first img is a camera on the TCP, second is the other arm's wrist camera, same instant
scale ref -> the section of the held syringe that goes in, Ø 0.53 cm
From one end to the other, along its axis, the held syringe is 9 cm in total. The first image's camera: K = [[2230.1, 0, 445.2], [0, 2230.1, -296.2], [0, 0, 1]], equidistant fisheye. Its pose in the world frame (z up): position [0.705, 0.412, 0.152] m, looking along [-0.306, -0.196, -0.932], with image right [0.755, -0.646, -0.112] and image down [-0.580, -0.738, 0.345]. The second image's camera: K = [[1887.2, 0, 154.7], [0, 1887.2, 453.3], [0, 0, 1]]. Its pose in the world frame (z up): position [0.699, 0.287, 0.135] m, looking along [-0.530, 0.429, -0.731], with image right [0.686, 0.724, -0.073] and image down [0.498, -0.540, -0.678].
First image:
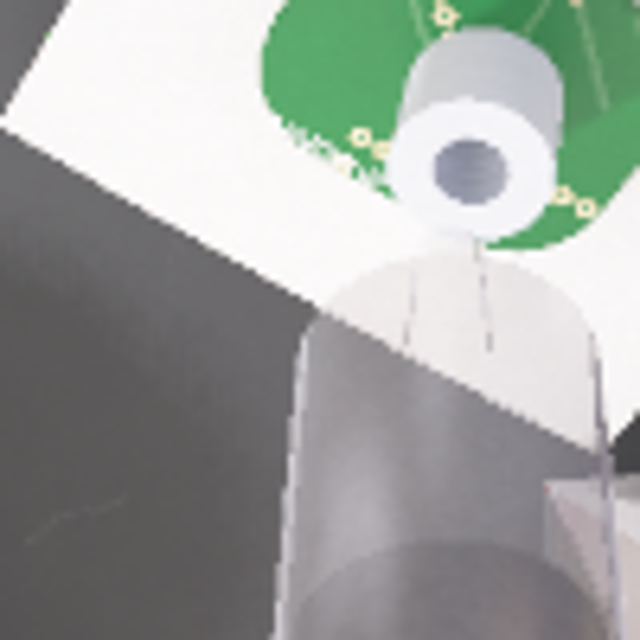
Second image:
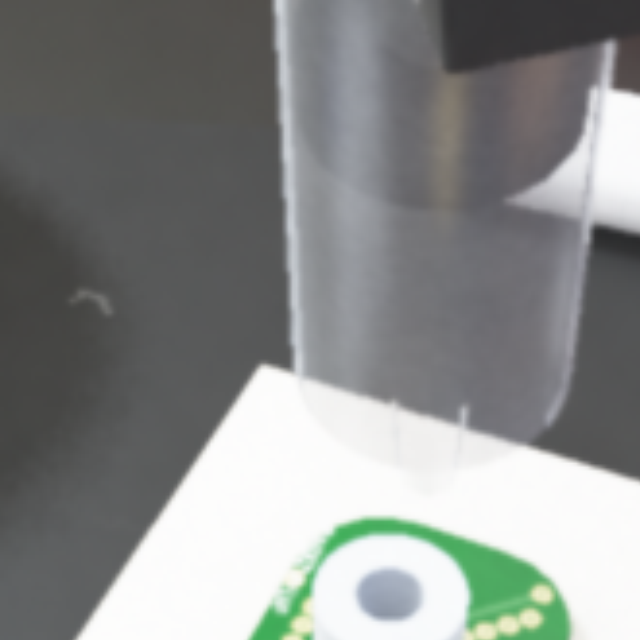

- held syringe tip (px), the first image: (449, 253)
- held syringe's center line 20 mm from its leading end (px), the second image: (434, 287)
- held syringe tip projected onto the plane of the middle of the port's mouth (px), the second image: (421, 591)
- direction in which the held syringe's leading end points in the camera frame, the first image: [0.00, -0.37, 0.93]
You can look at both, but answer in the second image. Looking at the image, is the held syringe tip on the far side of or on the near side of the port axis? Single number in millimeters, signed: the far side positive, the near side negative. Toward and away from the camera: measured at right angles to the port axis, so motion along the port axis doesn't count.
+0.4
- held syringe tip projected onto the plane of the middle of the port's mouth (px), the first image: (470, 142)
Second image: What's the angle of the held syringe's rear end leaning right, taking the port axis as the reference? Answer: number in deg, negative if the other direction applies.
0
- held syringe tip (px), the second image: (427, 471)
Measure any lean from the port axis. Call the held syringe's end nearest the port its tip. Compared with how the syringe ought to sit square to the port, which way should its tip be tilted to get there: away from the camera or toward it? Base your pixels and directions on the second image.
Toward it
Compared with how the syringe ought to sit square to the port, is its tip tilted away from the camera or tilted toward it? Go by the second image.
Away from the camera
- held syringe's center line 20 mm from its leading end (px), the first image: (449, 456)
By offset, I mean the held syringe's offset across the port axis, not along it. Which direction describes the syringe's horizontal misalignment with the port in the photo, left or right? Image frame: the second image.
Right
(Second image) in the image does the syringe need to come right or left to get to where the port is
left
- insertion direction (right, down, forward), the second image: [0.07, 0.68, 0.73]
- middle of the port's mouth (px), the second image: (390, 594)
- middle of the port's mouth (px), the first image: (470, 172)
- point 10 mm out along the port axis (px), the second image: (392, 509)
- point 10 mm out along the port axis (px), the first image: (455, 251)
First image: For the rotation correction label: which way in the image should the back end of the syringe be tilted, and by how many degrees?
Left, 7°
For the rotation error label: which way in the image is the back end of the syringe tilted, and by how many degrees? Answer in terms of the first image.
Right, 7°
